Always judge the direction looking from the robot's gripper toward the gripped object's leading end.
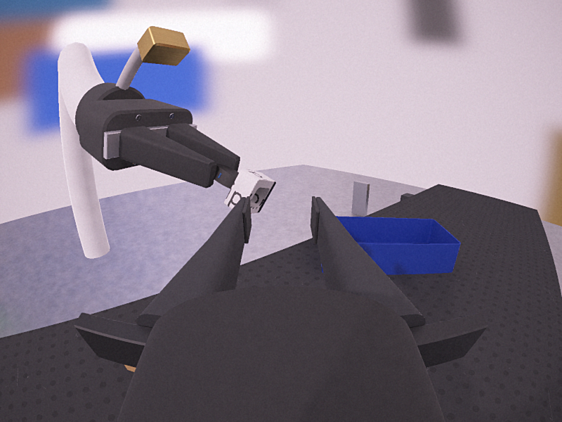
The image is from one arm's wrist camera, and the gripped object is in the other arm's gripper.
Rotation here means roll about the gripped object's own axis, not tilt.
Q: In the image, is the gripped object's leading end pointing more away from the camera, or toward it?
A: Toward
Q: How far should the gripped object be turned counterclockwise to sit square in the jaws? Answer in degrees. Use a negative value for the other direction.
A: -17
